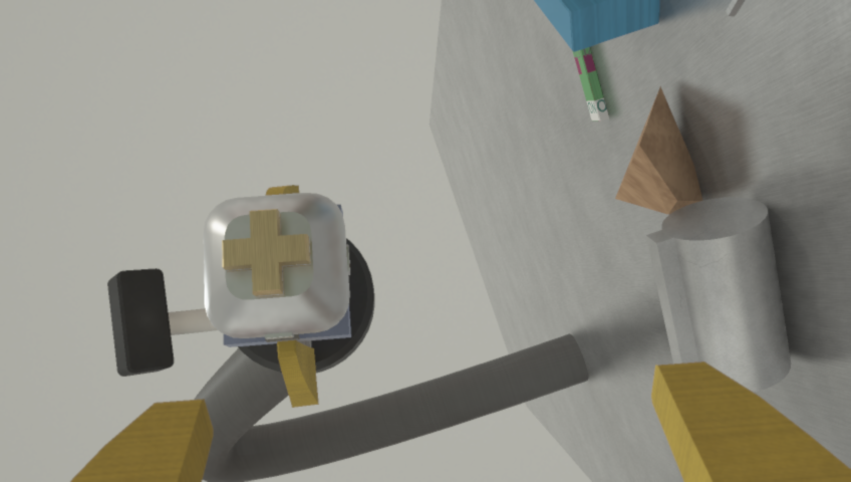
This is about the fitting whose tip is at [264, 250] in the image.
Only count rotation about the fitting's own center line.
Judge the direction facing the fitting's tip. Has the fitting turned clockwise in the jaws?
Yes

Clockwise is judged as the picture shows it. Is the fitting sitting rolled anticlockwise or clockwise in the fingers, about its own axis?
Clockwise

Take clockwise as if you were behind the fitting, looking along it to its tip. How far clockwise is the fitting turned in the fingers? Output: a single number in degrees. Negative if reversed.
-2
